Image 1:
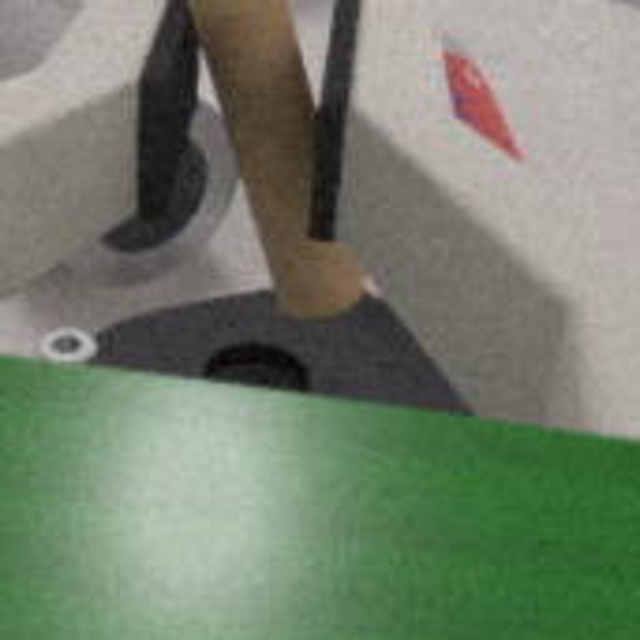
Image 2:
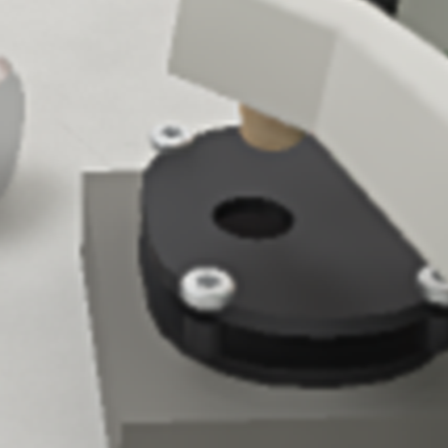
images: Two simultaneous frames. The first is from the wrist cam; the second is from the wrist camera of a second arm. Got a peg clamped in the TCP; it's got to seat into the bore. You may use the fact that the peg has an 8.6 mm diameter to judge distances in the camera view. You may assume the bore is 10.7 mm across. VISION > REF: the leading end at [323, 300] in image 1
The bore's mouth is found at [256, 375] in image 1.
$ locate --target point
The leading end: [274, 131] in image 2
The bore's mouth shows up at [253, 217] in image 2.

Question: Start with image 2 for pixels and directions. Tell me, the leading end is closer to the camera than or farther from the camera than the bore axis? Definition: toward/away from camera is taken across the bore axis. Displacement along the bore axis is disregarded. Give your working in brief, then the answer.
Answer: Image 2: leading end at [274, 131], bore at [253, 217]
Image 1: leading end at [323, 300], bore at [256, 375]
Let g be the gap along the axis, d the offset away from image 2's camera, and s the offset to the right in image 2
s ≈ 1.8 mm
In image 2 it looks 11.2 mm out along the axis: 0.86 g + 0.52 d = 11.2
In image 1 it looks 5.9 mm across the axis (right is positive): 0.97 d + 0.26 s = 5.9
Solving: g = 9.6 mm, d = 5.6 mm
Final answer: Farther
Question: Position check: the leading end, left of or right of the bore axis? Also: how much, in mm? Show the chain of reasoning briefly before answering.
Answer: Leading end at [274, 131], bore at [253, 217]
Gap along the axis ≈ 9.8 mm
Pushed straight in, it lands at [269, 196]
Its miss has a component of 14.3 px right
Scale that way ≈ 7.78 px/mm
Offset = 14.3 / 7.78 = 1.8 mm
Final answer: 1.8 mm right
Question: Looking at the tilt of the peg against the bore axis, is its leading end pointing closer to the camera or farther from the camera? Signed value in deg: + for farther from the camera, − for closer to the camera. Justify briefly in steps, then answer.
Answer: If it were straight, the peg would be seen about 62° from end-on
It's seen about 44° from end-on
Its tail end leans 62 - 44 = 18° closer to the camera, so its leading end points farther from the camera
Final answer: 18
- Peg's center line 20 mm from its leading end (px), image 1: [271, 120]
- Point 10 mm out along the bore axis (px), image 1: [263, 291]
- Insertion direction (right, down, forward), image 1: [-0.06, 0.92, 0.38]
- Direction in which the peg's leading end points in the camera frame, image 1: [0.26, 0.90, 0.34]
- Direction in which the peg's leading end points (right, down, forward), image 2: [0.12, 0.68, 0.73]
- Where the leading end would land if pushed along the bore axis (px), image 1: [315, 382]
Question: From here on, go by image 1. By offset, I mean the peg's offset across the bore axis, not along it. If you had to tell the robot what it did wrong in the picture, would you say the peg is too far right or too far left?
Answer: I'd say it's too far right.
